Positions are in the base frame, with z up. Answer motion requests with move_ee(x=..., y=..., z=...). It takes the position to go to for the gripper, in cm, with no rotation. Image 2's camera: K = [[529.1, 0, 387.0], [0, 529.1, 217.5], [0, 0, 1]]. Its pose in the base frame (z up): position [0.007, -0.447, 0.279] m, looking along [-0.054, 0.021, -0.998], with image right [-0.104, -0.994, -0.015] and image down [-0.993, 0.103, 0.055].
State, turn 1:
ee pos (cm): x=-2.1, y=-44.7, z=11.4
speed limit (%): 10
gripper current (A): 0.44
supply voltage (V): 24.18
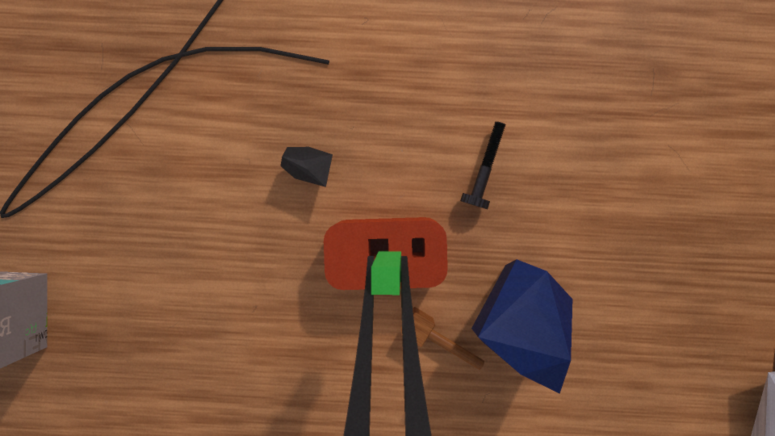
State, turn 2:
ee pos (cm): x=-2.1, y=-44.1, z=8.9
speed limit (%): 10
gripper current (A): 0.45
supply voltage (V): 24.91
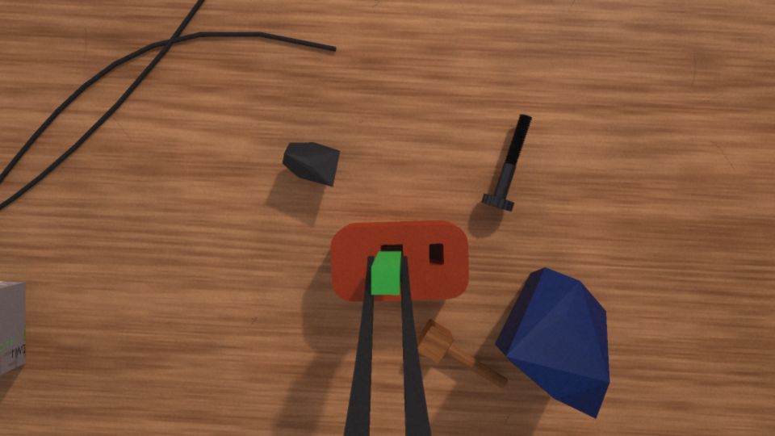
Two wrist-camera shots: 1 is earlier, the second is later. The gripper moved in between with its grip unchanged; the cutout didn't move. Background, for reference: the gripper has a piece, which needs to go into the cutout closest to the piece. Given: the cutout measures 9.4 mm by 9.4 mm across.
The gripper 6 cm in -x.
move_ee(x=-8.1, y=-44.1, z=8.9)

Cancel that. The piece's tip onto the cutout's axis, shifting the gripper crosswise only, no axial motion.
move_ee(x=-2.0, y=-44.2, z=8.9)
